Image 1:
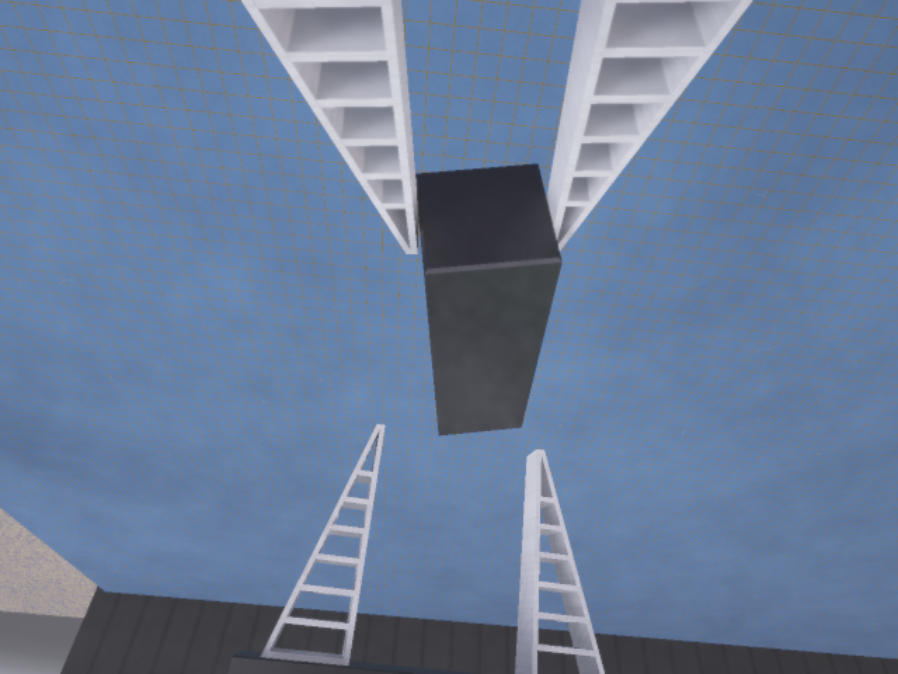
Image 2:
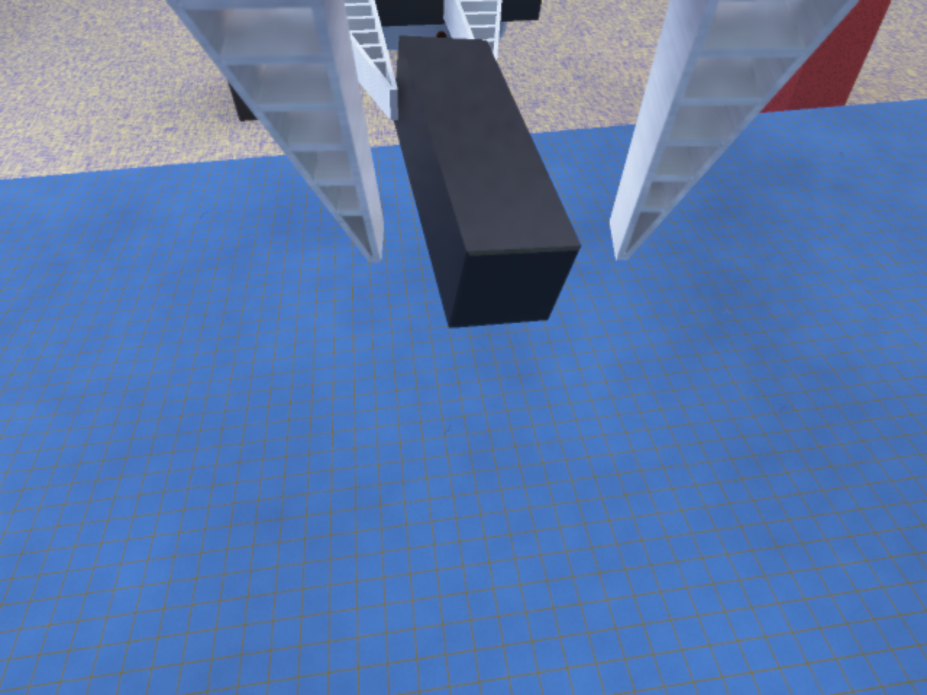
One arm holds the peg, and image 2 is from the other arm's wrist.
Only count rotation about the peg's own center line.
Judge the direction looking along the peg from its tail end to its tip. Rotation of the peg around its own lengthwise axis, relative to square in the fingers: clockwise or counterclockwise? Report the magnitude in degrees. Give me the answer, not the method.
Counterclockwise, 5°
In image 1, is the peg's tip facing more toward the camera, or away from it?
Away
